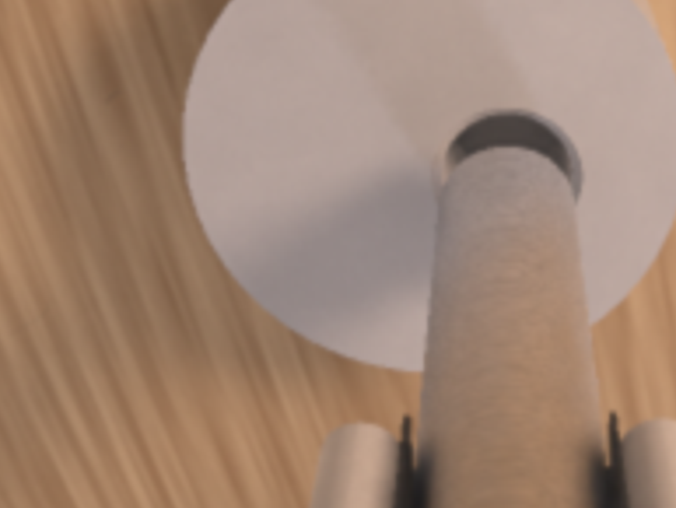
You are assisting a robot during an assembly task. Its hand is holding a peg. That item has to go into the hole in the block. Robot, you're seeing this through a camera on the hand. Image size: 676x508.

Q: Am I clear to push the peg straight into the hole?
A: Yes. It's lined up and straight, so push it straight in.

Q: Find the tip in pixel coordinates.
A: [506, 209]

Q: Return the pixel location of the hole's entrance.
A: [506, 178]

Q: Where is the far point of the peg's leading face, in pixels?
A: [507, 269]

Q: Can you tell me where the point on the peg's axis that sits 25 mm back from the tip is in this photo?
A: [507, 274]

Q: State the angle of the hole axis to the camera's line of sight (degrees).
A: 25

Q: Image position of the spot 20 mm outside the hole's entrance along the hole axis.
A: [506, 224]

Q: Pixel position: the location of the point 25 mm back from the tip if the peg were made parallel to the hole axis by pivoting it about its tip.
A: [507, 274]

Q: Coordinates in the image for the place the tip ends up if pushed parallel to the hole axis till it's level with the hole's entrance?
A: [506, 177]
